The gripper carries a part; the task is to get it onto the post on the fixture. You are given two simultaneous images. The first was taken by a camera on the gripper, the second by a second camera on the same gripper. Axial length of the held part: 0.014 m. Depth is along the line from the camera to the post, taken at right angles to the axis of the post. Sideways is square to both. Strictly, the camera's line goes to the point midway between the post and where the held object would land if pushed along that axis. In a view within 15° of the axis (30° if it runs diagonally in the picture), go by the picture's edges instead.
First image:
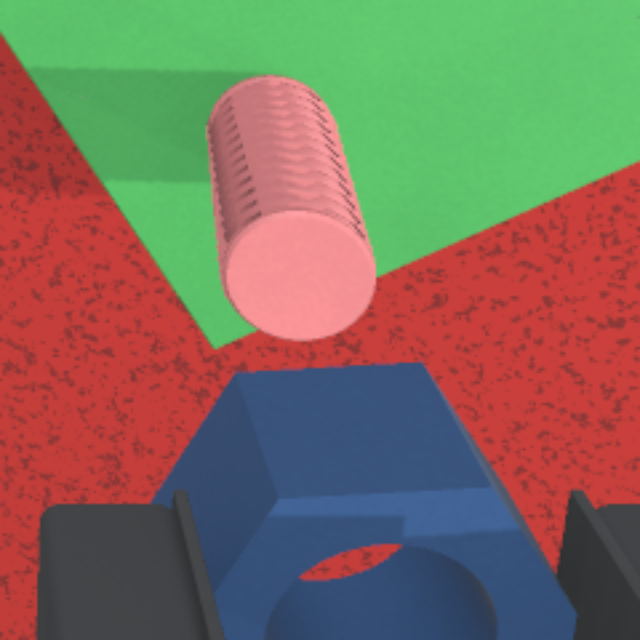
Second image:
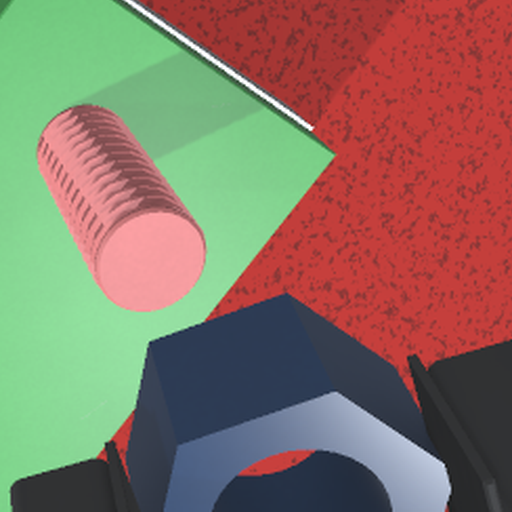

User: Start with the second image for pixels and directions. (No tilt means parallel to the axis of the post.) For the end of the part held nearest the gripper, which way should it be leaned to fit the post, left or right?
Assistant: right
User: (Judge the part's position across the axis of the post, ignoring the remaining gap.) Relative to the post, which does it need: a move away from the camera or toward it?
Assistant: away
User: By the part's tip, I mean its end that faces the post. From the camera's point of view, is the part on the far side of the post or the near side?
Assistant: The near side
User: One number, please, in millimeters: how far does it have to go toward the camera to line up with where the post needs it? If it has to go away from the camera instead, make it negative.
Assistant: -0.8 mm
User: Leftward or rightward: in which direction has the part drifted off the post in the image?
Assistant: Rightward
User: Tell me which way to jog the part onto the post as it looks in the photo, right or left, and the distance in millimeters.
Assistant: Left, 1.2 millimeters
